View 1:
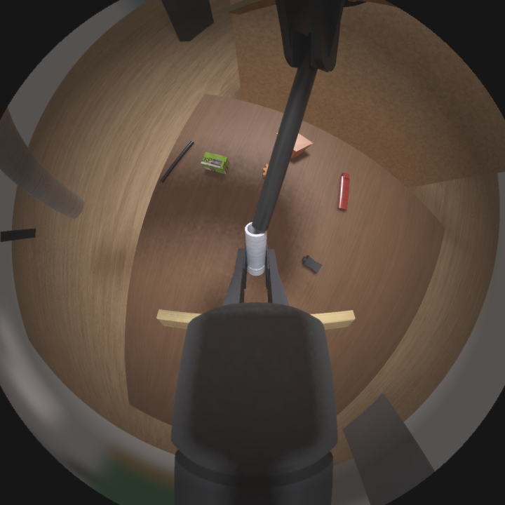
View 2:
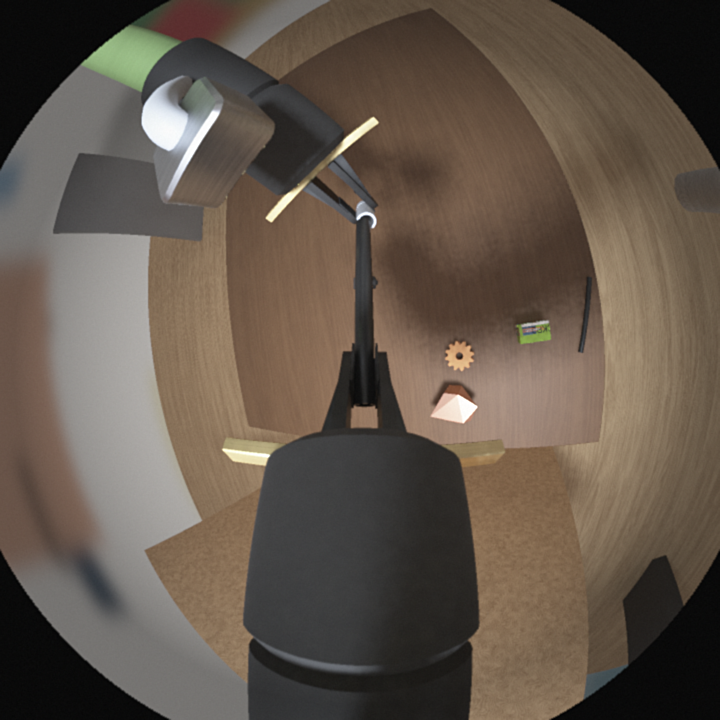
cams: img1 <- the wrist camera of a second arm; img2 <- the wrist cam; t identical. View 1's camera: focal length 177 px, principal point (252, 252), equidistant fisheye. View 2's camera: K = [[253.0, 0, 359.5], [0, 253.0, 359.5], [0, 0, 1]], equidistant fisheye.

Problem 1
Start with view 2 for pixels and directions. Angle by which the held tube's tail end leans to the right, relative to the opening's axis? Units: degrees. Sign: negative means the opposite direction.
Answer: -3
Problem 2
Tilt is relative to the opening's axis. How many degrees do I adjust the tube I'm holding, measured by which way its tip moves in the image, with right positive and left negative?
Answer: -3°
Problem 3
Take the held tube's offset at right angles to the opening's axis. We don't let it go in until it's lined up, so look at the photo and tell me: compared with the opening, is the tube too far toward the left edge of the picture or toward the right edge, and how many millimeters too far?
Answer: Toward the left edge, 2.3 mm
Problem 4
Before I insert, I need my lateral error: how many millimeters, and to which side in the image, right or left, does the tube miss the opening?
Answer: 2.3 mm, left
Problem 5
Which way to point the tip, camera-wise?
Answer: Away from the camera.
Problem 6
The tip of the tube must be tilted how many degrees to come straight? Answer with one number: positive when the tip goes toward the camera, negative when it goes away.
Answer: -21°
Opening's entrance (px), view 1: (256, 228)
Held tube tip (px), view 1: (259, 226)
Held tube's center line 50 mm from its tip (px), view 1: (286, 138)
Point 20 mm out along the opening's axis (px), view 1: (256, 198)
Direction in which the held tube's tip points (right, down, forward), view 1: [-0.24, 0.81, 0.54]
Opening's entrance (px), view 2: (366, 221)
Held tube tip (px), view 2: (363, 223)
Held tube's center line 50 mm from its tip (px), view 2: (363, 281)
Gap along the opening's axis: 2.1 mm
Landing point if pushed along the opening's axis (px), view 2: (363, 222)
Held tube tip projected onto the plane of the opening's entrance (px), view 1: (259, 229)
